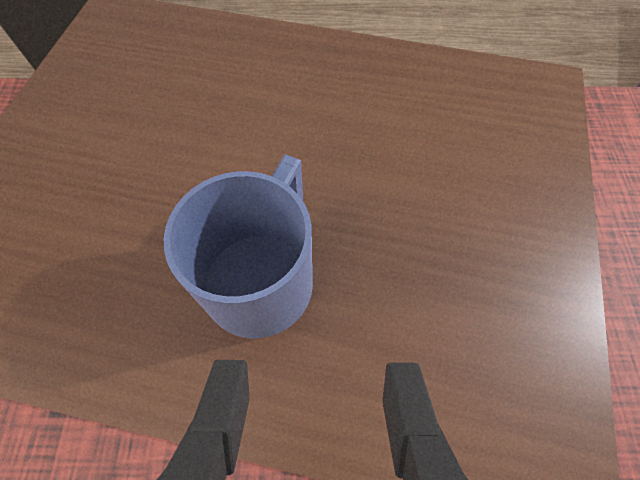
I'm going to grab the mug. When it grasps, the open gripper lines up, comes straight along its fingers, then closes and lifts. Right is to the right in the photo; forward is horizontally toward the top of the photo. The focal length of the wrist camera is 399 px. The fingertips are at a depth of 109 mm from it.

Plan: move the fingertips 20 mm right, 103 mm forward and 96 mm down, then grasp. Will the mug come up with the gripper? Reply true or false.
false

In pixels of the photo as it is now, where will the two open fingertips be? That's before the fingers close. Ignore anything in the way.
(319, 219) and (380, 220)

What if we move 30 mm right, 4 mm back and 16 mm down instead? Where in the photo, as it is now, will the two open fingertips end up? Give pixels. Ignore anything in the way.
(353, 400) and (474, 402)

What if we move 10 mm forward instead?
(252, 344) and (382, 347)

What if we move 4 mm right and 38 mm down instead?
(277, 393) and (379, 394)

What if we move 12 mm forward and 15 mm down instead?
(258, 347) and (374, 349)

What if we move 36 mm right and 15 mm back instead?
(384, 442) and (527, 444)

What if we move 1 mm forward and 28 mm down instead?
(261, 388) and (370, 390)
